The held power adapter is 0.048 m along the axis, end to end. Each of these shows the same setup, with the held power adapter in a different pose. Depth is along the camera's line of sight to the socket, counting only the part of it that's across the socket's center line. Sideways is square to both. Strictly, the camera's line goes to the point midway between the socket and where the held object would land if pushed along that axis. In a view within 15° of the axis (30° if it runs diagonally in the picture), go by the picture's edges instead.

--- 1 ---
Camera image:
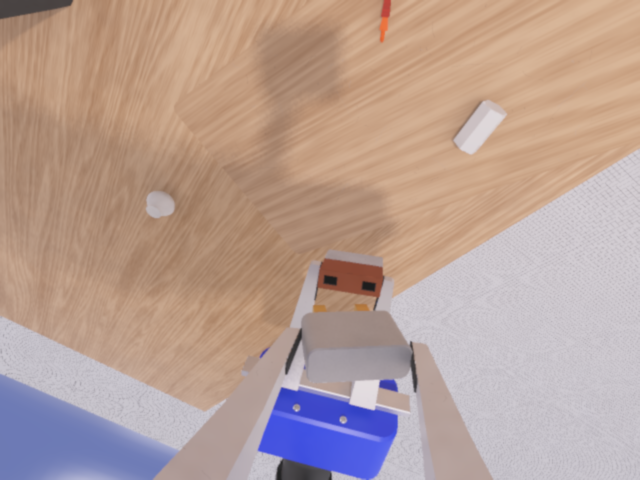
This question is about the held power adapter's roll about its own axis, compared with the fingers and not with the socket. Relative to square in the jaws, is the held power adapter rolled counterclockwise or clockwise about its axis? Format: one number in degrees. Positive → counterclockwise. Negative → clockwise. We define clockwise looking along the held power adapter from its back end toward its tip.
0

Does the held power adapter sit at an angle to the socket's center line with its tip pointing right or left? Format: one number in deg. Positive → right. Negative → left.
-17

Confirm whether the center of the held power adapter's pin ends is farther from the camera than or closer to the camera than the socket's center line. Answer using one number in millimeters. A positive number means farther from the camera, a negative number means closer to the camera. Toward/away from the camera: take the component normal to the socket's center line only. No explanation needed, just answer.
6.0

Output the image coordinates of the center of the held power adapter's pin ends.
(339,307)

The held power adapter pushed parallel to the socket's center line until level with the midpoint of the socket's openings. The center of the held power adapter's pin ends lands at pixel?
(343,291)

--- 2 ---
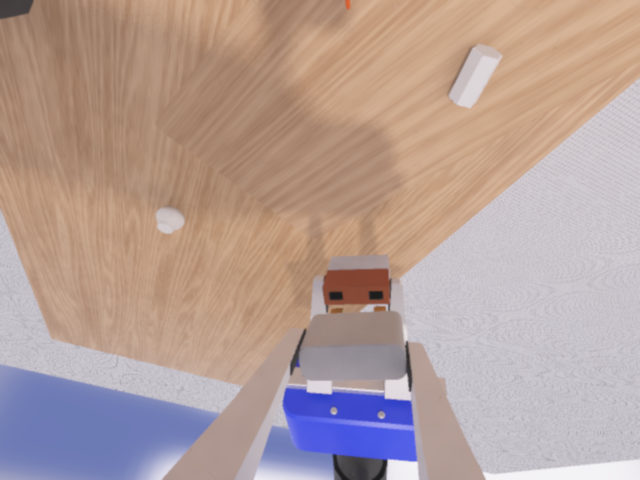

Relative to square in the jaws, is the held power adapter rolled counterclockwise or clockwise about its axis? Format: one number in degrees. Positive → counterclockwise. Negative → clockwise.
10

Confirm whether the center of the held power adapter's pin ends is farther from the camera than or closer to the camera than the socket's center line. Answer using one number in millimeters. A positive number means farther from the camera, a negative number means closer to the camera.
1.8

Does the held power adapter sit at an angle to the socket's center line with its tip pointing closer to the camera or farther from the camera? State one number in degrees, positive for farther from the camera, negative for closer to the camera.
8

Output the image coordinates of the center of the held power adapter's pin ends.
(358,310)

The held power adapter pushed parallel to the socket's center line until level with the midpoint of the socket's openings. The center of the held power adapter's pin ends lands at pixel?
(360,299)

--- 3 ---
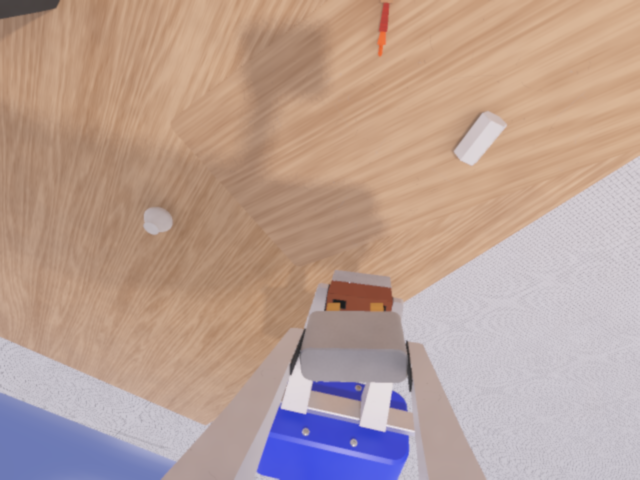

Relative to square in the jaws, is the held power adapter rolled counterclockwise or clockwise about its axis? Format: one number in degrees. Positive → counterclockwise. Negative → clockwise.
5

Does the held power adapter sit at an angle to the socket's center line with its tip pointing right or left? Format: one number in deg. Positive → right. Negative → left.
-2

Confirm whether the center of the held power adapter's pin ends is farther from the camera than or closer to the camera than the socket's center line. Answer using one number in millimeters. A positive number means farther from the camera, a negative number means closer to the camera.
-6.2

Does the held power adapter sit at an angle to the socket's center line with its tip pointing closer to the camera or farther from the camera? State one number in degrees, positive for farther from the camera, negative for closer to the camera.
-5

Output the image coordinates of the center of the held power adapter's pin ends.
(355,305)

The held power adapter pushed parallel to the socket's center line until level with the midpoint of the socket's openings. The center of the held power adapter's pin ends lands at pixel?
(356,296)

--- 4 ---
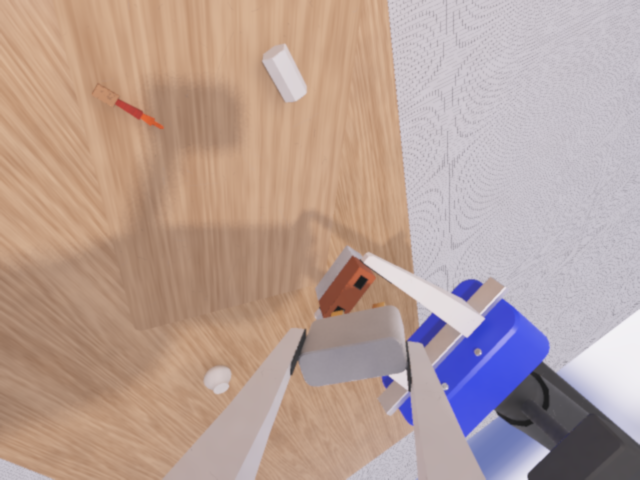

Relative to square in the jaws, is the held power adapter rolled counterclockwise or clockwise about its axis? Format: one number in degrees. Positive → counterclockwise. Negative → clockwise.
19

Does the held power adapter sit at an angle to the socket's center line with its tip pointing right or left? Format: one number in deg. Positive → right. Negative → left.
14

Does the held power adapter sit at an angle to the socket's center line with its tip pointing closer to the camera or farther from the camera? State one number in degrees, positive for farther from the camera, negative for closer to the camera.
9

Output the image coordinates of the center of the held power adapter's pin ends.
(358,310)

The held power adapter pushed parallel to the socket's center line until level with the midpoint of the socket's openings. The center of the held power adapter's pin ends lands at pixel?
(352,297)

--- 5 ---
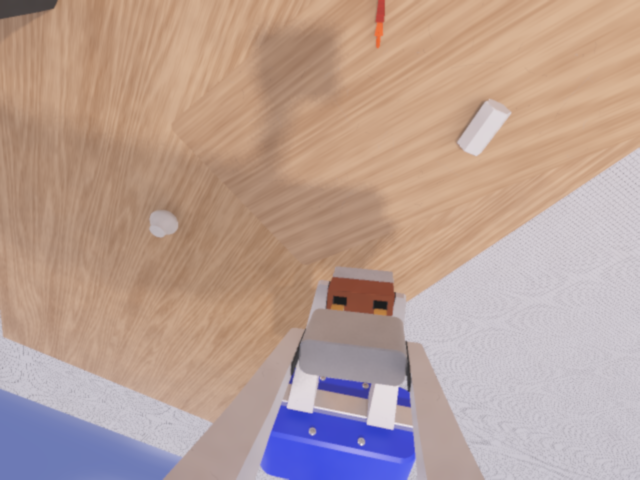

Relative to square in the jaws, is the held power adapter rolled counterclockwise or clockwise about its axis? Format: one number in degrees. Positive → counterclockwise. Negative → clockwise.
0

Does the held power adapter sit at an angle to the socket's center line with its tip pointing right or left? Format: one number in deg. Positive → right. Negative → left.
0

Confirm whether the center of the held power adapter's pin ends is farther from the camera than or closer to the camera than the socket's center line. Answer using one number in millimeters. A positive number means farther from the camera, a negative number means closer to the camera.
0.0

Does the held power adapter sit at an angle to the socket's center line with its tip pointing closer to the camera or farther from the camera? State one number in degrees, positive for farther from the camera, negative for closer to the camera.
0

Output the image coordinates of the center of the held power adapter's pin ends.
(358,310)

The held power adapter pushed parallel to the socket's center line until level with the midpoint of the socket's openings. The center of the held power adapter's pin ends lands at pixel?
(359,303)
